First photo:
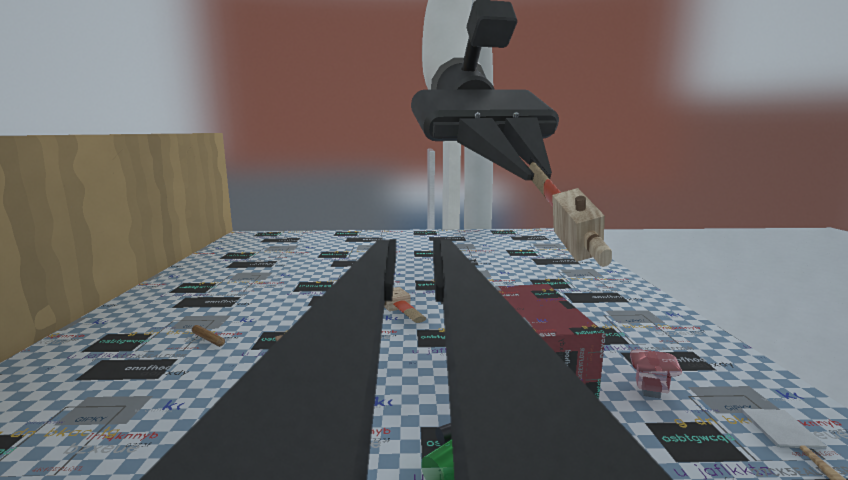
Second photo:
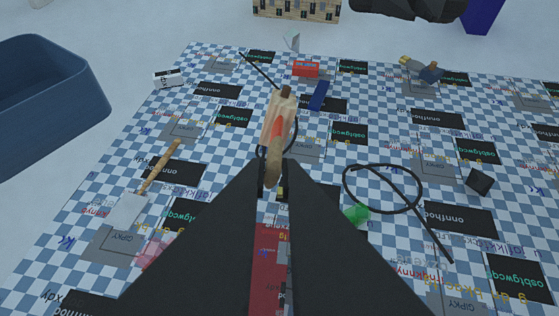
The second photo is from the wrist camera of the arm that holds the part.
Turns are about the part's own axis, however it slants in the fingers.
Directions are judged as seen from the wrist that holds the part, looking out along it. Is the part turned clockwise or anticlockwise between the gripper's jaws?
Clockwise
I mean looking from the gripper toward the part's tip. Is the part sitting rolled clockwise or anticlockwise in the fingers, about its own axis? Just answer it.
Clockwise
